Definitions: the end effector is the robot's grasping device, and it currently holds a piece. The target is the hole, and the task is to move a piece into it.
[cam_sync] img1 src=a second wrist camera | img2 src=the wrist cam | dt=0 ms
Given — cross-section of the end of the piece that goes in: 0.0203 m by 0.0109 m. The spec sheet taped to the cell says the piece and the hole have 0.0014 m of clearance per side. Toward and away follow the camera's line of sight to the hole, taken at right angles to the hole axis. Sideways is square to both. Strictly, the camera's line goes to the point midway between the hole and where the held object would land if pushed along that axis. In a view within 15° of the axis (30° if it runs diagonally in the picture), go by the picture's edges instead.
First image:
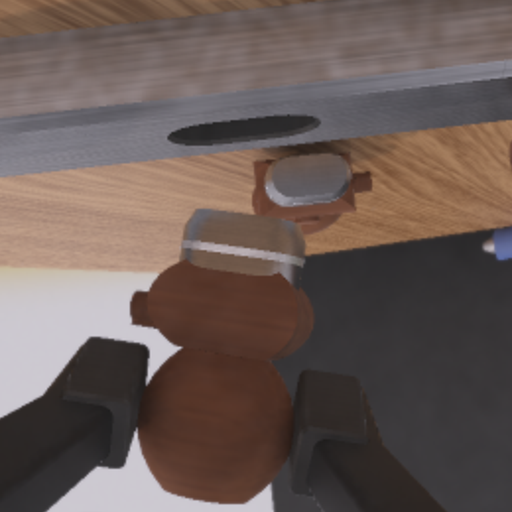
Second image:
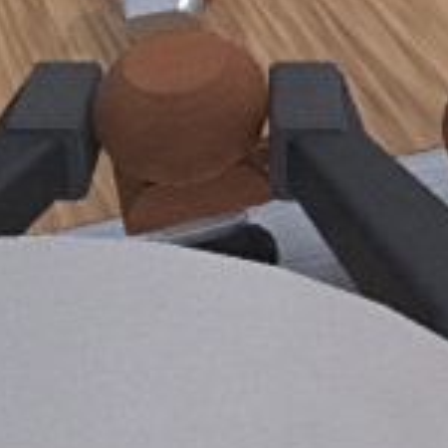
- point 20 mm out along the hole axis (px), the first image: (258, 256)
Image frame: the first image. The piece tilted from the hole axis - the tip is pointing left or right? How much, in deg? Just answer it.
right, 15.2°
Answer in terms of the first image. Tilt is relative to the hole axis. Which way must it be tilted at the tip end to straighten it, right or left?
left
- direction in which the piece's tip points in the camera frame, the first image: [0.16, -0.99, -0.03]
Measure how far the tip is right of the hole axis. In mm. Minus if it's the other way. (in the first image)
-0.9
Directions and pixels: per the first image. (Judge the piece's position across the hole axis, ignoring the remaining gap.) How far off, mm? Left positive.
0.9 mm
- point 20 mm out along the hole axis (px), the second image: (178, 217)
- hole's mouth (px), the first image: (244, 131)
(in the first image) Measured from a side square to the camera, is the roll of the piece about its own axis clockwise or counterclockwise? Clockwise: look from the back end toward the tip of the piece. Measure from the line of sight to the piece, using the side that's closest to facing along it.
counterclockwise
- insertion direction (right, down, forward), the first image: [-0.11, -0.99, -0.03]
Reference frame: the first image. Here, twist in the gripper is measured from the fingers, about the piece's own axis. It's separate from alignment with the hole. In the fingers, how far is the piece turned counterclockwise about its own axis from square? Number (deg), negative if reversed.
15.4
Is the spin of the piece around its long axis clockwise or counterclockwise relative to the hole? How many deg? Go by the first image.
counterclockwise, 10.1°
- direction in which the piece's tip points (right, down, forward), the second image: [0.00, 0.61, 0.80]
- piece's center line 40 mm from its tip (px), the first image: (209, 460)
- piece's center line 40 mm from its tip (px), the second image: (179, 84)
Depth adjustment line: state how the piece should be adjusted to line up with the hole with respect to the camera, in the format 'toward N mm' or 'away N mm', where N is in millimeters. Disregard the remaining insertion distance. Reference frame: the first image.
toward 2.9 mm
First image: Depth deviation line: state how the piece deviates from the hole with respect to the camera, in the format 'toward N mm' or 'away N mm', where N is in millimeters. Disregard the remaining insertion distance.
away 2.9 mm
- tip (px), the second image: (196, 218)
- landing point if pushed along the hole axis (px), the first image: (238, 135)
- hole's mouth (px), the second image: (214, 264)
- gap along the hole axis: 13.3 mm
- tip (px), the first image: (247, 217)
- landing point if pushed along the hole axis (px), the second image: (219, 249)
